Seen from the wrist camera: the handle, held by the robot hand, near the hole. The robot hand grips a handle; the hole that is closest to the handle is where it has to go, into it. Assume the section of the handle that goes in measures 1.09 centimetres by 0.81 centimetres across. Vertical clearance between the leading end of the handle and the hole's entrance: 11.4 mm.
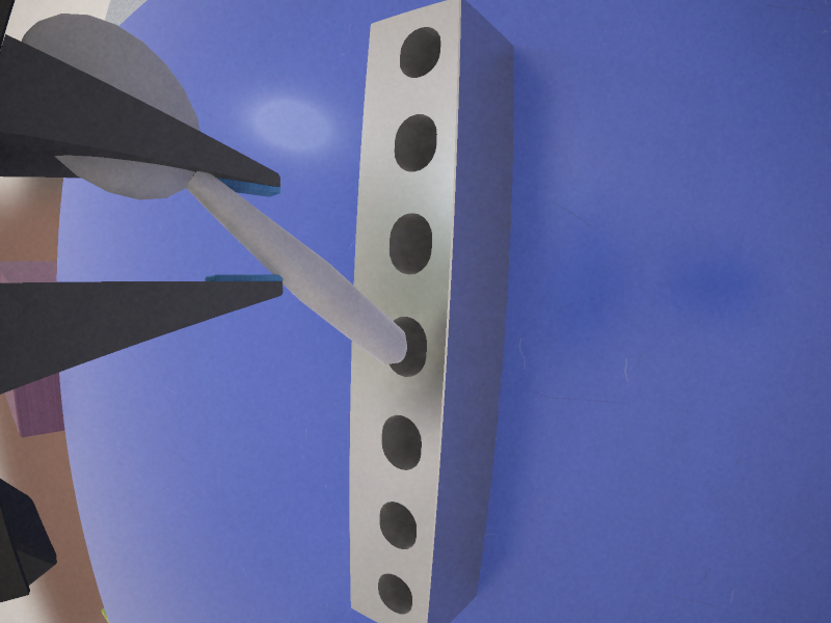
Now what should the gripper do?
Tilt the handle's tail end 31.2° down in the image and 8.0° away from the camera, pivoting on its leading end. Roll it 6.8° clockwise, as seen from its tail end. Shift the handle 6 mm away from the camera. Then slide it straight in.
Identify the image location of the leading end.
(398, 352)
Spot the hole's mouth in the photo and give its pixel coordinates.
(405, 346)
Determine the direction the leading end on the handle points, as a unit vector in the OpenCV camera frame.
[0.49, 0.49, 0.72]
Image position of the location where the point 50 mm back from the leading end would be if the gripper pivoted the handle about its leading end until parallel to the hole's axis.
(247, 380)
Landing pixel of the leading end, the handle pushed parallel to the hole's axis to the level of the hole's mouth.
(422, 347)
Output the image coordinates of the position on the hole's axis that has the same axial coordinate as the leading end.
(381, 351)
